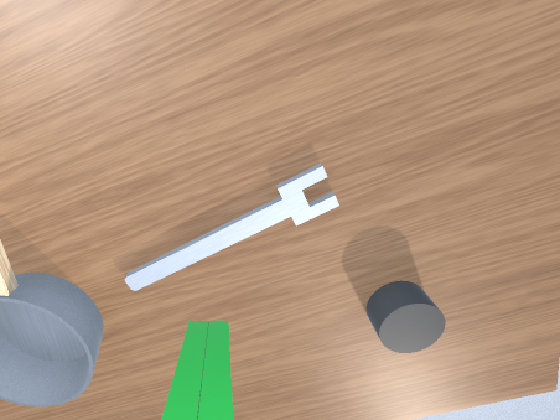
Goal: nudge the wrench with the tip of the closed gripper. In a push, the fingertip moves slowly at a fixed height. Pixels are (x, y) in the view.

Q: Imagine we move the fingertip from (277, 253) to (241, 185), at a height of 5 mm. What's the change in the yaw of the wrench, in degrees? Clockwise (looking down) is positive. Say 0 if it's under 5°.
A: -25
